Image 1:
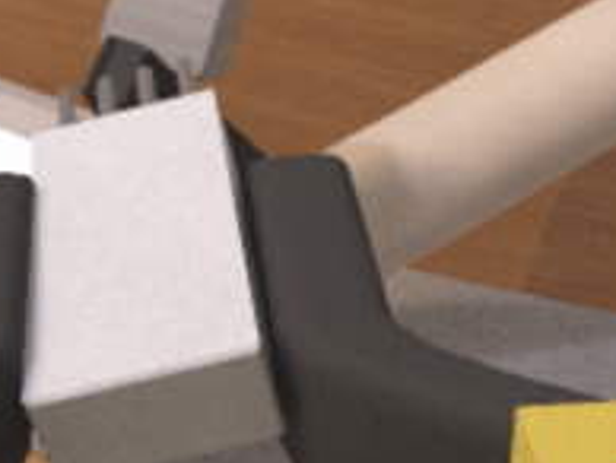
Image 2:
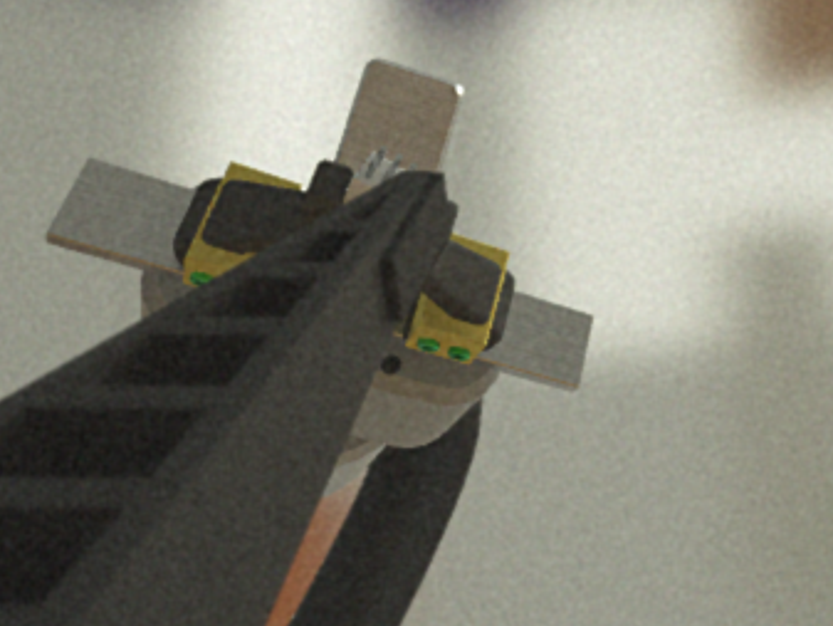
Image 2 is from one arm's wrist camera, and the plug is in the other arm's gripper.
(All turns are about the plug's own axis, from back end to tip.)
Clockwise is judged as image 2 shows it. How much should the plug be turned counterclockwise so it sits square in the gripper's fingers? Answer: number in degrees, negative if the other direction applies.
12
